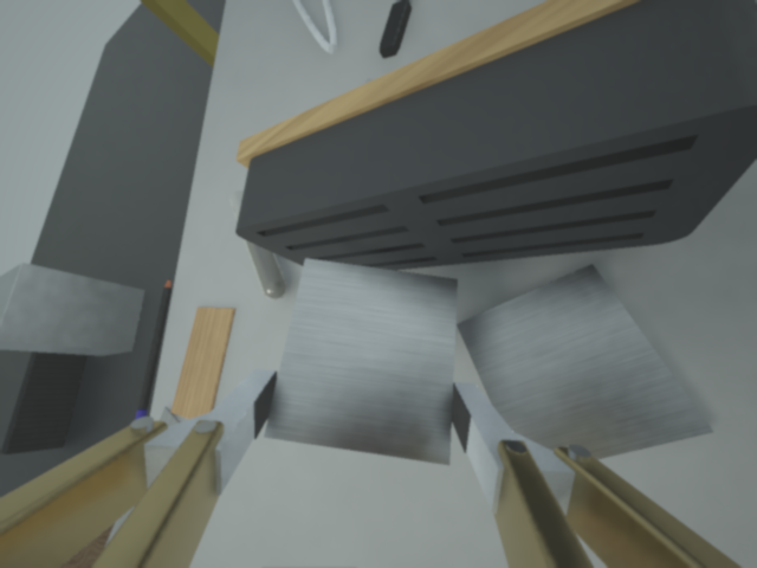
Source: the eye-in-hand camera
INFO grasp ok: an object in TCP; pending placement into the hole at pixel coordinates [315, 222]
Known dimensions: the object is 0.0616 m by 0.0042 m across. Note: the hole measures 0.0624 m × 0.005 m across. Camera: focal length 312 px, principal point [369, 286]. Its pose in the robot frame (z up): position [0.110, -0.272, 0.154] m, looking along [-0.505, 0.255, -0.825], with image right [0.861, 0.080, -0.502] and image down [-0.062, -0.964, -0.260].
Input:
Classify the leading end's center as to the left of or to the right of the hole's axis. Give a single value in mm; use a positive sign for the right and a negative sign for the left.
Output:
27.7

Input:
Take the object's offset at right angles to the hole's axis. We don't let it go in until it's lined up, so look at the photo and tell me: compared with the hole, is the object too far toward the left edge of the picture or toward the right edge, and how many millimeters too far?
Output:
Toward the right edge, 27.7 mm

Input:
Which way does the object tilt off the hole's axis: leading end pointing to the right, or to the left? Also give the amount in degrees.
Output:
4° right

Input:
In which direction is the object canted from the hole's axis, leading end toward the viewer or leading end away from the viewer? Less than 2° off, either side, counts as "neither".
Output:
Away

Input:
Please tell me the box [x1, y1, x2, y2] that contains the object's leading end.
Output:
[305, 257, 457, 282]

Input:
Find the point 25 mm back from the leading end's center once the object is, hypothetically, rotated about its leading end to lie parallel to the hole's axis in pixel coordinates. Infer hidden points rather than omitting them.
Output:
[376, 331]

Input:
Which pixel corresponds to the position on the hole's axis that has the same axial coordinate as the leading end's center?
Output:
[310, 255]

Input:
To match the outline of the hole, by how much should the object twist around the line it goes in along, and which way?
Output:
Anticlockwise, 31°.

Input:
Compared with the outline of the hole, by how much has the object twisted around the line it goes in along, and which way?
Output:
Clockwise, 31°.

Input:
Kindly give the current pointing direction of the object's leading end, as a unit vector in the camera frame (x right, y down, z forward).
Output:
[0.14, -0.93, 0.35]

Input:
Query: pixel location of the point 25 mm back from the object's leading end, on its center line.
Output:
[372, 330]

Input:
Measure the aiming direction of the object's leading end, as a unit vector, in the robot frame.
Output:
[0.00, 0.99, -0.12]

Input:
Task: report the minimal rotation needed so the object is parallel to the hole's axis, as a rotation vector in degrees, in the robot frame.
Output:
[7, 0, 0]

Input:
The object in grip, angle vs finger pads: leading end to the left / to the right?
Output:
Right

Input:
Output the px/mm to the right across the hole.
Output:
2.6

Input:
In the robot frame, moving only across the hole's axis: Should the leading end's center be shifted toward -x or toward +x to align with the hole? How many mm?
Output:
17.6 mm -x

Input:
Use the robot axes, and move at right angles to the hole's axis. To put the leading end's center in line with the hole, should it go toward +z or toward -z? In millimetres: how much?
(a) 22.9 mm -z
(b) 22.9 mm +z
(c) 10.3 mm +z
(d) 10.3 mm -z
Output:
b

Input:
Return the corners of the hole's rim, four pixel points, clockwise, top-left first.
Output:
[255, 232], [383, 204], [390, 211], [264, 236]

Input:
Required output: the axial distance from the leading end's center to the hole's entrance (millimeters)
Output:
13.6

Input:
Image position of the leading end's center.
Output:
[380, 270]

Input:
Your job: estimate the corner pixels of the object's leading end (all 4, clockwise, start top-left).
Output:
[305, 257], [457, 278], [454, 282], [307, 262]

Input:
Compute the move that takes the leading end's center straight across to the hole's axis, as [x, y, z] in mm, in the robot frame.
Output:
[-17.6, 0.0, 22.9]

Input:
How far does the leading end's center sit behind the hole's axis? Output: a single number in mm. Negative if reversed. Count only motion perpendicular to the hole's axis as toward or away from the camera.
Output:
8.1

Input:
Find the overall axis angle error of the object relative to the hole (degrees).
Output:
7
